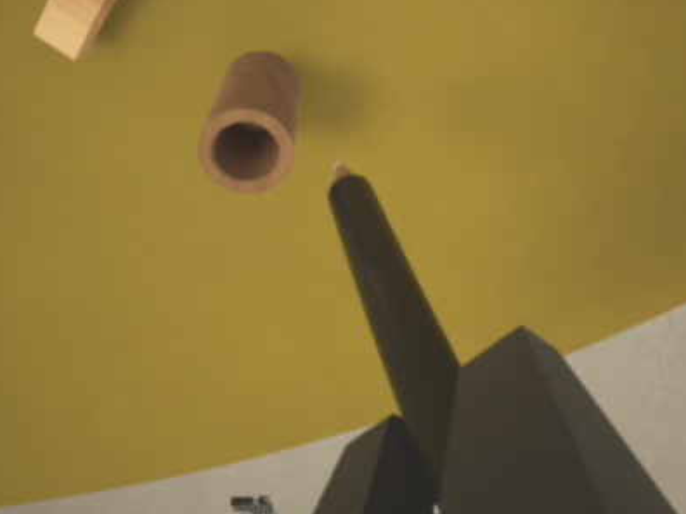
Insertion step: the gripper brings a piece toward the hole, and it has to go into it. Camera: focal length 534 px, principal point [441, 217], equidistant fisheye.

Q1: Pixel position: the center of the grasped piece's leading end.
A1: [337, 163]

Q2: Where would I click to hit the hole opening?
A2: [245, 153]

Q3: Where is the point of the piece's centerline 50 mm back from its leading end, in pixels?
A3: [406, 332]

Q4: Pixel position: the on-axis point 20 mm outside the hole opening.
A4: [233, 212]

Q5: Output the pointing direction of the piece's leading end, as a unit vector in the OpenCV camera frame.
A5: [-0.33, -0.50, 0.80]

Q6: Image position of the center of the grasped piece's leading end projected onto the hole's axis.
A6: [243, 163]

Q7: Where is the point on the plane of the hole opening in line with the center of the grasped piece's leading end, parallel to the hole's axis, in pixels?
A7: [337, 152]

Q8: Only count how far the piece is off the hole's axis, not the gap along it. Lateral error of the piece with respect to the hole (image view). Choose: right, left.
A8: Right

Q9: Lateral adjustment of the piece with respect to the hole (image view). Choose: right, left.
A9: Left

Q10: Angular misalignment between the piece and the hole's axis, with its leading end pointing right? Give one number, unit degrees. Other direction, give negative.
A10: -7

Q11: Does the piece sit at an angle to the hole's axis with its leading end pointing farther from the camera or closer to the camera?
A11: farther

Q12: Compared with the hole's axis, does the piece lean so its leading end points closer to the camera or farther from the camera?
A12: farther
